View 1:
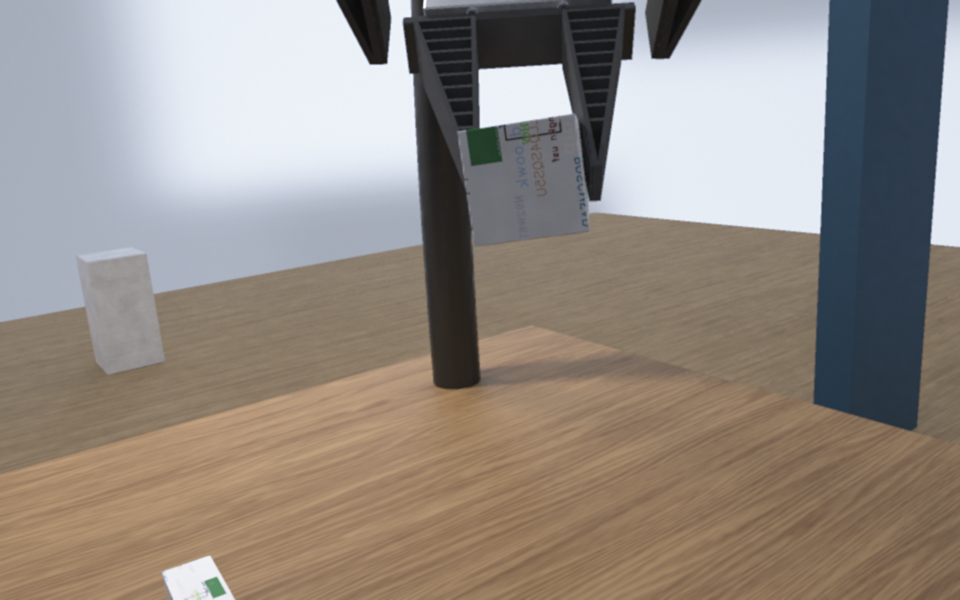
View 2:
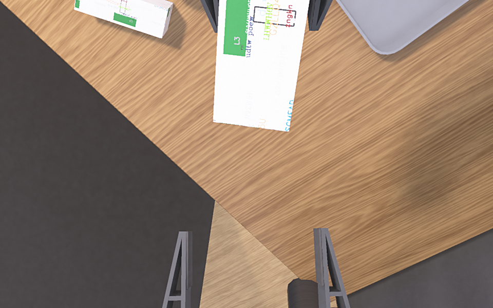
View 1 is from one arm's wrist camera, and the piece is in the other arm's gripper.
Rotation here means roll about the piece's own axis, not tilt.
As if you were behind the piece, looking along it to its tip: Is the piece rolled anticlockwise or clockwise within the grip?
clockwise
